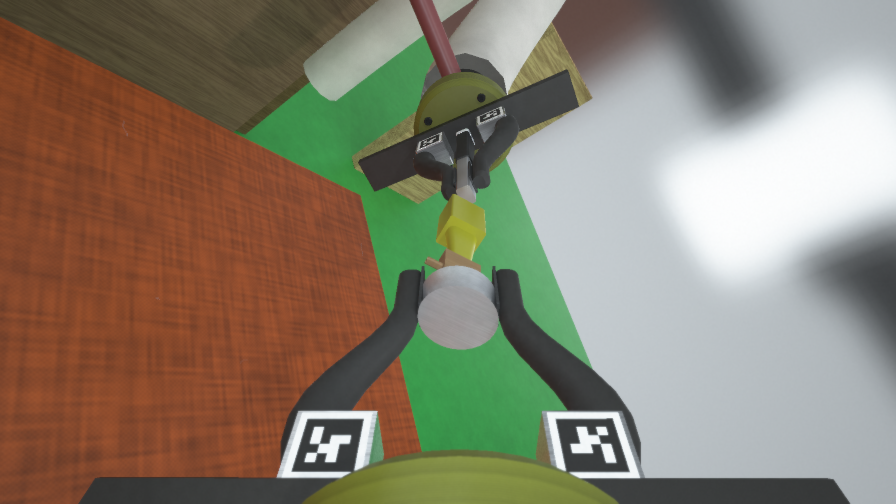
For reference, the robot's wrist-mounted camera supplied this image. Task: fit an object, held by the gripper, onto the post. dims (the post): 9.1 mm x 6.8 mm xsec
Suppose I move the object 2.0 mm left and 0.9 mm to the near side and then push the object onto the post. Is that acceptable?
Not yet. That move goes the wrong way. Swing the object's tail end 3° to the far side, pivoting on its leading end. Roll it 37° clockwise, as seen from its tail end. Move the object 2.0 mm right and 0.9 mm to the near side. Then guide it straight on.
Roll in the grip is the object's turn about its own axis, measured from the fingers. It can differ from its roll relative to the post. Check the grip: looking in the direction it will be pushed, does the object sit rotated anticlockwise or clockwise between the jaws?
It sits rotated clockwise between the jaws.
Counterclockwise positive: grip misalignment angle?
-30°
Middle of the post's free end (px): (466, 195)
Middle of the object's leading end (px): (461, 213)
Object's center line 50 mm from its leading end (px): (459, 276)
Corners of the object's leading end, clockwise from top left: (453, 192), (485, 209), (469, 233), (438, 217)
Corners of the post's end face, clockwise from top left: (455, 189), (469, 184), (477, 201), (463, 206)
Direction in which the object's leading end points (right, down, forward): [0.03, -0.47, 0.88]
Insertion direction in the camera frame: [0.02, -0.52, 0.85]
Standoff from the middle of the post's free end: 15.6 mm
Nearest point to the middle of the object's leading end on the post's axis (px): (466, 211)
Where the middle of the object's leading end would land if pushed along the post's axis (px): (461, 197)
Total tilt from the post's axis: 3°
